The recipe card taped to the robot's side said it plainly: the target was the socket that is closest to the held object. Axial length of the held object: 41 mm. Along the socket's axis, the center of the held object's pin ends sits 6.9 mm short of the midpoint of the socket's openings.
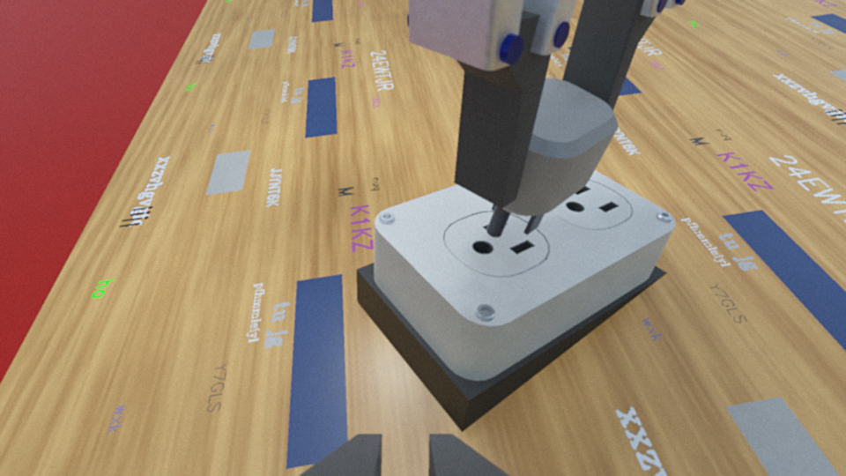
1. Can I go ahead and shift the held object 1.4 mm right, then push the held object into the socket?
No. That move goes the wrong way. Swing the held object's tail end 8° left and 4° farther from the camera, pivoting on its tip. Twist it 11° clockwise, as seen from its tail end. Move the held object 1.4 mm left. Then push it straight in.
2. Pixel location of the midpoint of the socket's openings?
[496, 241]
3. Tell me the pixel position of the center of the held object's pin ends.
[504, 225]
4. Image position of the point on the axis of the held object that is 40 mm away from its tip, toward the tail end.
[554, 109]
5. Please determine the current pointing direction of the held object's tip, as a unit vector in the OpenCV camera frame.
[-0.19, 0.70, 0.69]
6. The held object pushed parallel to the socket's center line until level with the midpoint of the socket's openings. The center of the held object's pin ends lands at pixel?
[500, 242]
